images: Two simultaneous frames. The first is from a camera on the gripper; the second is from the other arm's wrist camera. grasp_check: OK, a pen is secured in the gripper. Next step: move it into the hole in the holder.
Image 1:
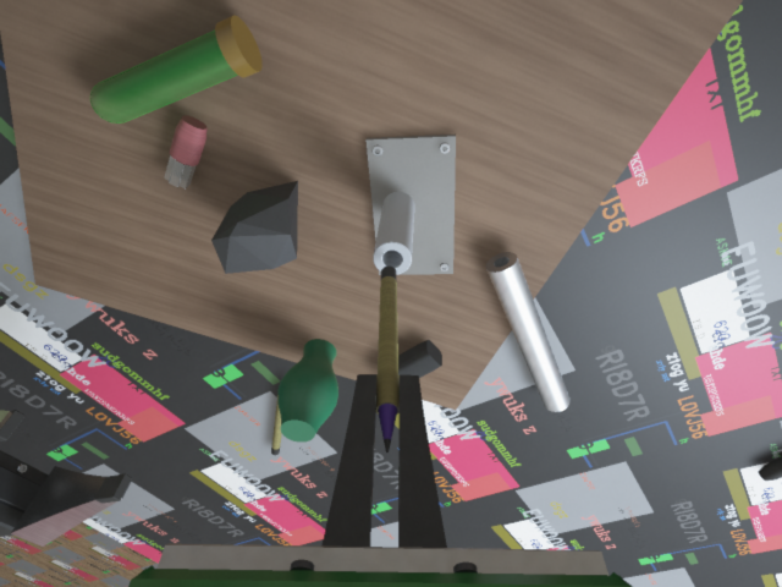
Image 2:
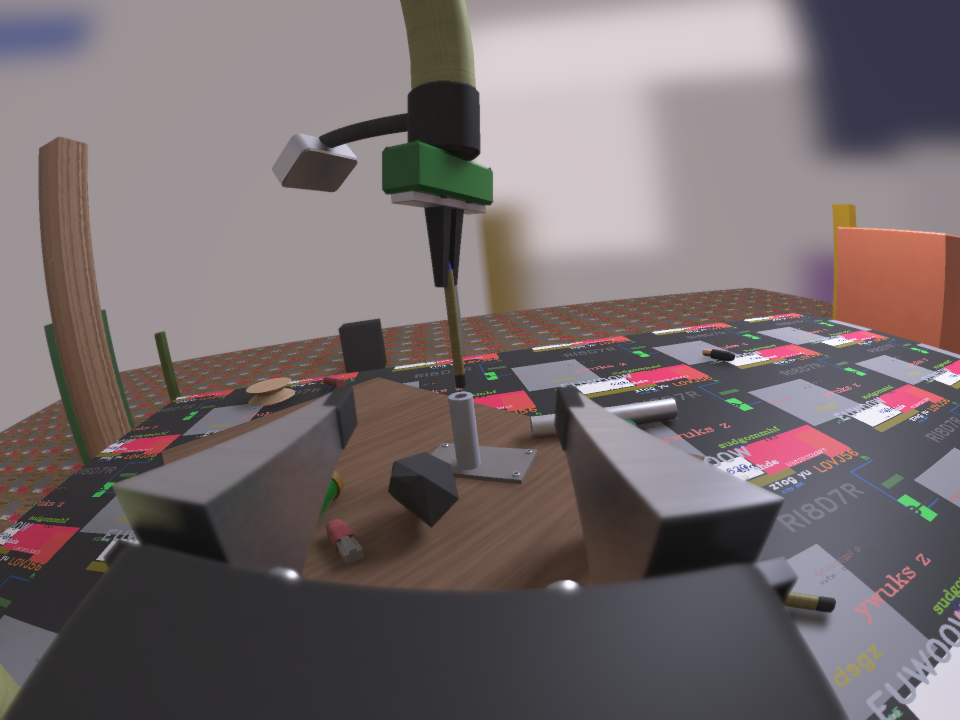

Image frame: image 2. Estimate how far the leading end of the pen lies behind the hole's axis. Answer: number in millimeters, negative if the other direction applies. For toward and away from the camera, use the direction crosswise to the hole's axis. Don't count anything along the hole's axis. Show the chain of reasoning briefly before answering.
Image 2: leading end at [461, 387], hole at [460, 395]
Image 1: leading end at [388, 271], hole at [392, 259]
Let g be the gap along the axis, d the offset away from image 2's camera, and s the offset to the right in image 2
s ≈ 1.5 mm
In image 2 it looks 5.6 mm out along the axis: 0.94 g + 0.33 d = 5.6
In image 1 it looks -0.9 mm across the axis (right is positive): 0.81 d + 0.58 s = -0.9
Solving: g = 6.7 mm, d = -2.2 mm
Answer: -2.2

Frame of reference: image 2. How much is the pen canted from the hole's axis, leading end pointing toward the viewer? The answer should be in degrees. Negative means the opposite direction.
4

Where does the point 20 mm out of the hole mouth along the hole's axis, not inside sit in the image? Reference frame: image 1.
[389, 284]

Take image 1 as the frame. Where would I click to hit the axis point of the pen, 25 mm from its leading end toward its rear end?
[388, 303]

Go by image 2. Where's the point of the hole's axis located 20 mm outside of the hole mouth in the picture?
[456, 368]

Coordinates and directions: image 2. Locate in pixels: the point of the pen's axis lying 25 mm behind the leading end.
[456, 352]

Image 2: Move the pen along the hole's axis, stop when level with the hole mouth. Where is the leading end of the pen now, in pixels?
[462, 396]

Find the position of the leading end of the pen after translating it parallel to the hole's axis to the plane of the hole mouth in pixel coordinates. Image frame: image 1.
[389, 263]

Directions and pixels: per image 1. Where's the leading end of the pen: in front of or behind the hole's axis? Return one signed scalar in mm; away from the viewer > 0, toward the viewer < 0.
2.5

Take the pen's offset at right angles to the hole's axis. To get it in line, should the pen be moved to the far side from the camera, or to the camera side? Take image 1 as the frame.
To the camera side, 2.5 mm.
